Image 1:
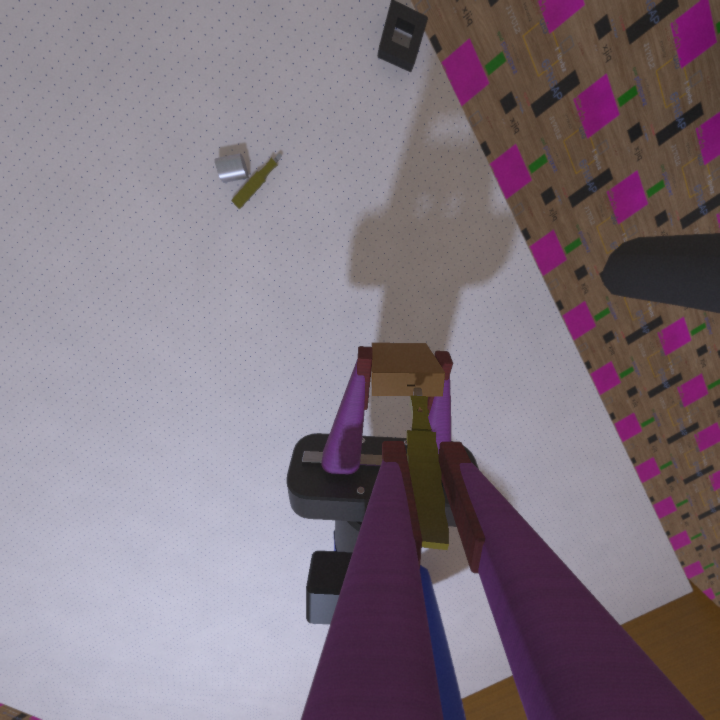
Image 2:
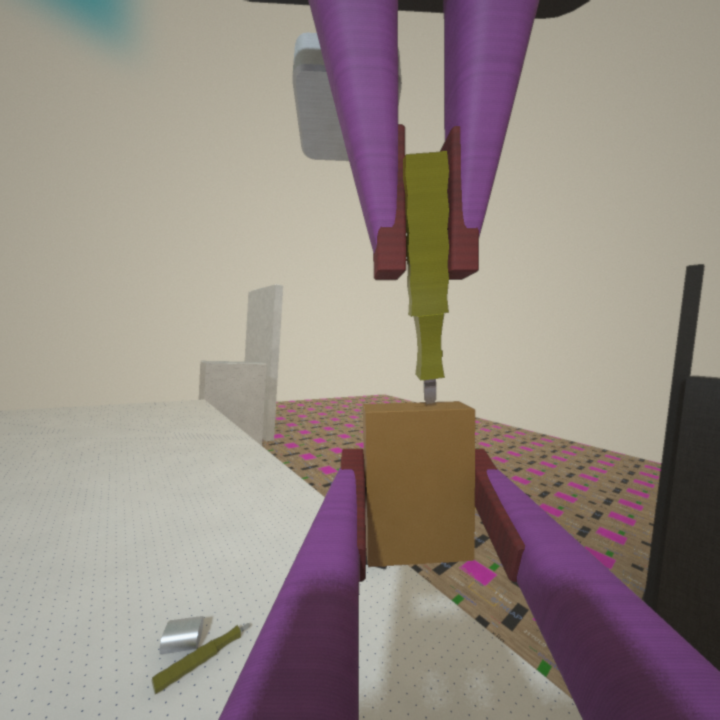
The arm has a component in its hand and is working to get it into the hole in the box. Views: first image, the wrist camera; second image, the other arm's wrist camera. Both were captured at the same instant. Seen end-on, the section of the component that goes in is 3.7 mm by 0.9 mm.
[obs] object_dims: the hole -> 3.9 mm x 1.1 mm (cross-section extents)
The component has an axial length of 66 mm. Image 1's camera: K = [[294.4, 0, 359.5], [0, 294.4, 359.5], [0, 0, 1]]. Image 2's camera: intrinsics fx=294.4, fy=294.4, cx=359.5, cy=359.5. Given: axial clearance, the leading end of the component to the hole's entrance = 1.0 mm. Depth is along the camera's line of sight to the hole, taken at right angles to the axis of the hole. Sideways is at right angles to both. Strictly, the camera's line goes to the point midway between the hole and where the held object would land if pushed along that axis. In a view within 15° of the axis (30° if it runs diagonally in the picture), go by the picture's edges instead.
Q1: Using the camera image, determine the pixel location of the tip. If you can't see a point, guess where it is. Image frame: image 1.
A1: (417, 387)

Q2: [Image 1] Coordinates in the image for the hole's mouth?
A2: (411, 385)

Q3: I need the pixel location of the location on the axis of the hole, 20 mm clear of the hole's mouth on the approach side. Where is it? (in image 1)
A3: (418, 407)

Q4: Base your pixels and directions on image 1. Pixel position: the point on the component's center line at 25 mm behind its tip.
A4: (420, 429)

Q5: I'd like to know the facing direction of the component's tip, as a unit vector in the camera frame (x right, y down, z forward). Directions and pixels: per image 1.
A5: [0.12, -0.55, 0.83]

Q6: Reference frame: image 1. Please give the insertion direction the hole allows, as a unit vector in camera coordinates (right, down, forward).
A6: [0.03, -0.34, 0.94]

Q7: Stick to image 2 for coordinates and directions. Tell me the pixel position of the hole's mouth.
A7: (420, 406)

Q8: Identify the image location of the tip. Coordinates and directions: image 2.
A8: (430, 403)

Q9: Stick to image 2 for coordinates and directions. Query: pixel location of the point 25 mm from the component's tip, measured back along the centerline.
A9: (428, 323)

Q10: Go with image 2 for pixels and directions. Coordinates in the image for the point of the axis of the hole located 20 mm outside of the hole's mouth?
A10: (420, 341)

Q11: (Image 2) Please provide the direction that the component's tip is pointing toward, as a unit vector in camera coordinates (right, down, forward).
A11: [0.09, 0.95, 0.29]

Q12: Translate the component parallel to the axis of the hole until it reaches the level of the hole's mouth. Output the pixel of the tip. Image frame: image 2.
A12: (430, 406)

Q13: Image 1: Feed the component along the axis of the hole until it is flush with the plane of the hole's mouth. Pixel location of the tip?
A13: (417, 386)

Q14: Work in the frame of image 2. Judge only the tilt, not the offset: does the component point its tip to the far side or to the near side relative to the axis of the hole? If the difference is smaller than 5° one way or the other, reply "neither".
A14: Far side

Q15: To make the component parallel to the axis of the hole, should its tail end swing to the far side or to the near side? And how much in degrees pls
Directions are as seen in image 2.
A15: 14° to the far side

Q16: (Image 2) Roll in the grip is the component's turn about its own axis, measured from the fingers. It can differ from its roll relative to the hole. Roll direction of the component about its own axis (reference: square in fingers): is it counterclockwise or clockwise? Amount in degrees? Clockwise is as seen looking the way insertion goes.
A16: Hard to tell from this view: probably between 26° clockwise and 5° counterclockwise. I'd look again from closer, or from another side.

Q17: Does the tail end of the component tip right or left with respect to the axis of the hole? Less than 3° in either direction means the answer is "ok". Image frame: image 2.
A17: ok

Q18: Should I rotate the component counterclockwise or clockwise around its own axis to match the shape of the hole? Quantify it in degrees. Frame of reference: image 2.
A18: Unclear from this view: somewhere between 15° clockwise and 17° counterclockwise. I'd look again from closer, or from another side.

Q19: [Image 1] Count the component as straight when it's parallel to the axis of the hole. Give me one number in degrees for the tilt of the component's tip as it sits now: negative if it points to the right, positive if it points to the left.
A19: -9°

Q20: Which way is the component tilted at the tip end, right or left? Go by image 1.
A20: Right
